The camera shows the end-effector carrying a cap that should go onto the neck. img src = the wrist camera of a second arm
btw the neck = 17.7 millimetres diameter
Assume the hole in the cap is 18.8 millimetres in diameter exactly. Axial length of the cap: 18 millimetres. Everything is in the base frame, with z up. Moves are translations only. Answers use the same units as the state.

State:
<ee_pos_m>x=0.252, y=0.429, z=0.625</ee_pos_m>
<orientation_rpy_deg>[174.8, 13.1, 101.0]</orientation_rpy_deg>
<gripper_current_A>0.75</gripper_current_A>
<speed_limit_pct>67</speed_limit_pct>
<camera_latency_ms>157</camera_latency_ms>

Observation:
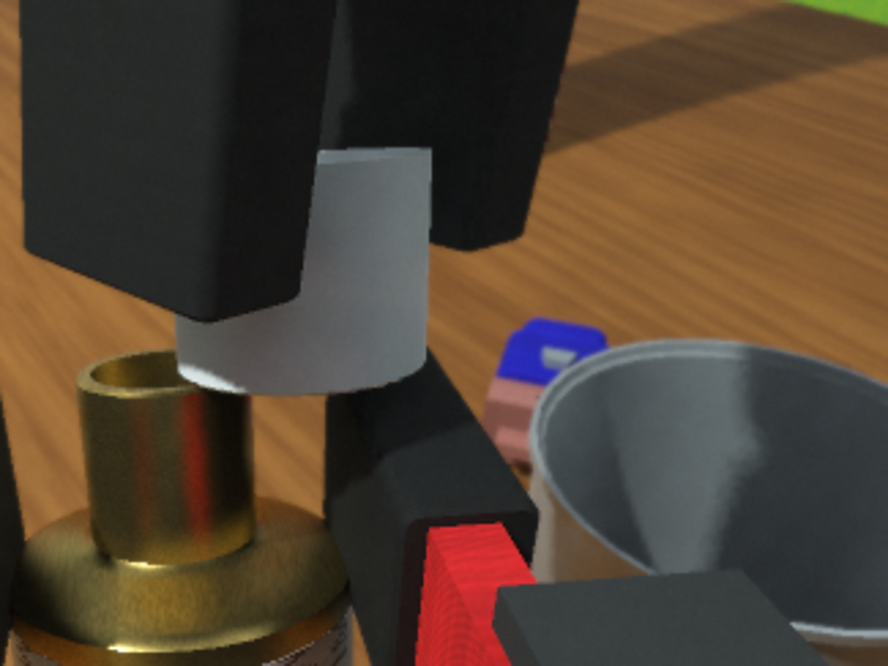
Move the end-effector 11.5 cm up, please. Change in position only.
x=0.000, y=0.000, z=0.115
